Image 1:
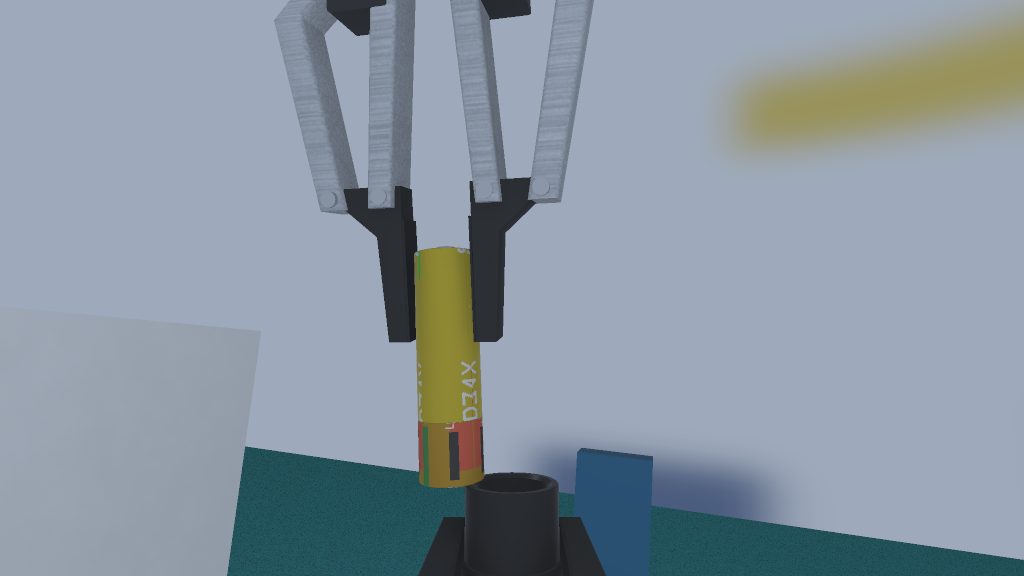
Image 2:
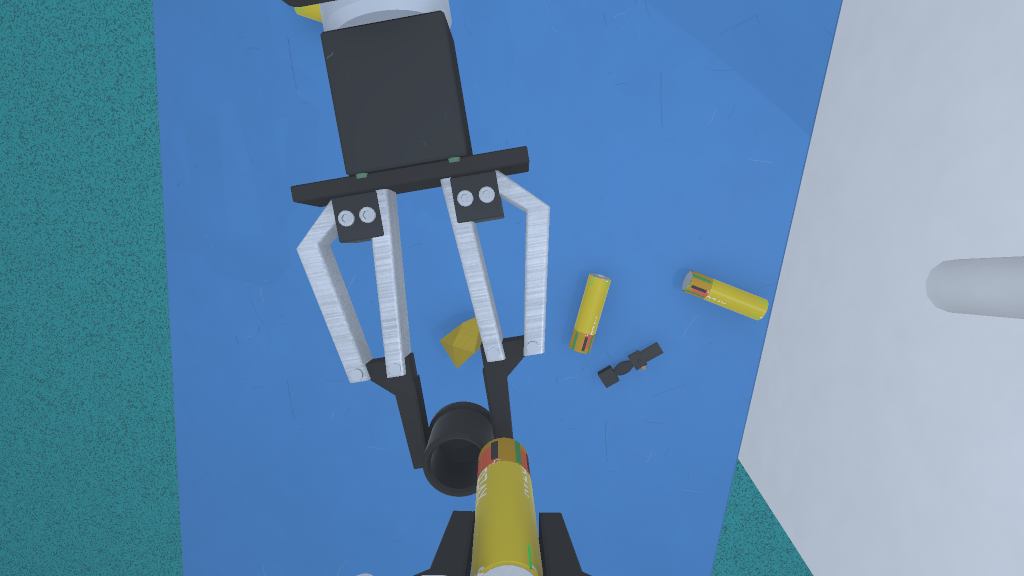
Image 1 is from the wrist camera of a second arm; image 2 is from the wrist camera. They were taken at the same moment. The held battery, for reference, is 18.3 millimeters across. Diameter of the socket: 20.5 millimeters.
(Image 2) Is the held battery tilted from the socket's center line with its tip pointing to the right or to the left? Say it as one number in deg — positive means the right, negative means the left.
-2

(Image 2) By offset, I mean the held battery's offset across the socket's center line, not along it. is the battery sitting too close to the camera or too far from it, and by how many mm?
too close to the camera, 4.5 mm

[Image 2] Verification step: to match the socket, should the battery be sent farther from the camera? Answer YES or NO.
YES

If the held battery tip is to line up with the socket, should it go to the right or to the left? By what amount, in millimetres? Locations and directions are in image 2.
16.3 mm left

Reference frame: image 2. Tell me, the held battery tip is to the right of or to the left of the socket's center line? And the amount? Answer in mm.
16.3 mm right

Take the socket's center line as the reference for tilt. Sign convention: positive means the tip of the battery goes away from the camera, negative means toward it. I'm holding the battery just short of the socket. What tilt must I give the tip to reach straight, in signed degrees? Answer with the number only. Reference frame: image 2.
-3

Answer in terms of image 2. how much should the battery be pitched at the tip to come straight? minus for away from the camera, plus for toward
+3°
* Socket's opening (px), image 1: (511, 482)
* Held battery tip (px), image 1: (452, 479)
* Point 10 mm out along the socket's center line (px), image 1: (511, 445)
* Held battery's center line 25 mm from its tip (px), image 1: (449, 389)
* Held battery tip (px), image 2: (503, 460)
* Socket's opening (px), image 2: (458, 465)
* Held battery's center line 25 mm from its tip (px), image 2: (504, 500)
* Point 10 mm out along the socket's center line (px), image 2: (455, 481)
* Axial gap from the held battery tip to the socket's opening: 0.6 mm
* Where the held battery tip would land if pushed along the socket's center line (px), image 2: (503, 459)
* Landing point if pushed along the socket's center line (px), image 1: (452, 481)
